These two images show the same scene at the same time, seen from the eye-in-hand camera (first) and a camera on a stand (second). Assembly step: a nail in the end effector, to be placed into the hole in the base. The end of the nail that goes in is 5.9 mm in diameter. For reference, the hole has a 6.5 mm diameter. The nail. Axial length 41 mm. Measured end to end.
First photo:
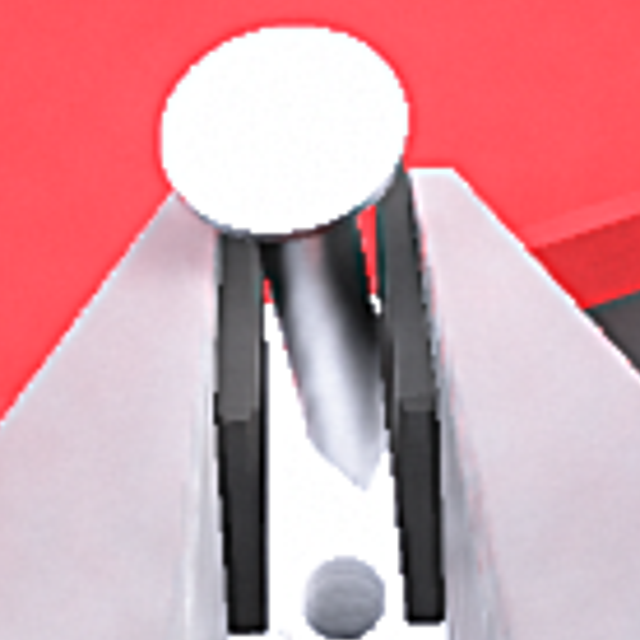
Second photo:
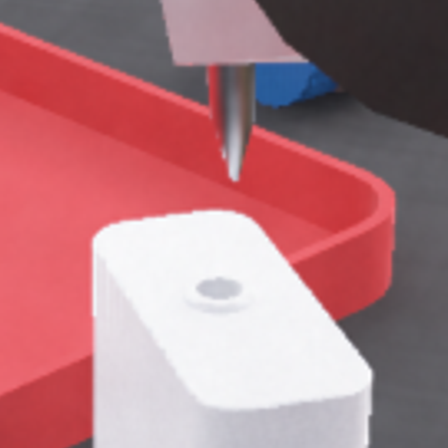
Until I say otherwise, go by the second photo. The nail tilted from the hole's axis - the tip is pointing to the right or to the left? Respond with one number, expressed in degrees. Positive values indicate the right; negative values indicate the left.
3
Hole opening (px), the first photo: (343, 598)
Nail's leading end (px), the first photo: (365, 487)
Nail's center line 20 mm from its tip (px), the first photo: (329, 330)
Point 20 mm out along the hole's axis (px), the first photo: (326, 464)
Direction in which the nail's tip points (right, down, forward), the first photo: [0.10, 0.68, 0.73]
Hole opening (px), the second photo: (219, 288)
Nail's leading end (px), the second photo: (235, 179)
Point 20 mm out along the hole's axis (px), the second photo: (222, 149)
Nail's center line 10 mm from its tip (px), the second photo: (232, 108)
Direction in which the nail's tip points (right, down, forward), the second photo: [0.08, 0.84, 0.54]
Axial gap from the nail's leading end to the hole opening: 15 mm
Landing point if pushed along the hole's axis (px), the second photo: (232, 282)
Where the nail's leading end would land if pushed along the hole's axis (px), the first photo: (375, 586)
